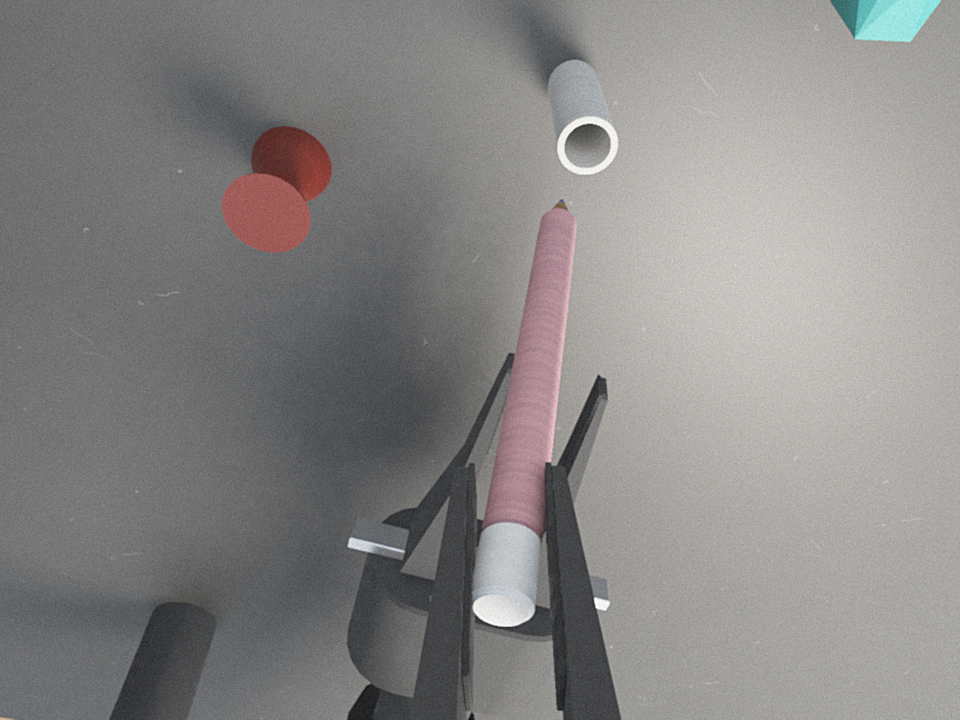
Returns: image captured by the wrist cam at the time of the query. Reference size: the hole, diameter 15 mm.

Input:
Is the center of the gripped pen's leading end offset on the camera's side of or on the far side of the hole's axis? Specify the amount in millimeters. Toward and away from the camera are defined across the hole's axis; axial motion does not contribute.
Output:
10.8 mm to the far side
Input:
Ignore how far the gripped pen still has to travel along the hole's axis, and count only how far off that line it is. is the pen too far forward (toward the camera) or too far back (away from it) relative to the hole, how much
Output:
too far back, 10.8 mm
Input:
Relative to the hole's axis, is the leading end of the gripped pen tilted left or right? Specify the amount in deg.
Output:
8 degrees right
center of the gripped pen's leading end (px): [561, 200]
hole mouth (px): [587, 146]
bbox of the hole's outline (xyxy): [563, 123, 611, 168]
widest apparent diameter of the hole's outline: 49 px
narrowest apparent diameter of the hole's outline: 44 px
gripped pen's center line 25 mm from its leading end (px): [555, 240]
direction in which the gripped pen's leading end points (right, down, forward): [0.15, -0.63, 0.76]
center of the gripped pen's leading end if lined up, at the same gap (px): [591, 160]
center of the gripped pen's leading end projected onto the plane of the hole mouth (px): [559, 185]
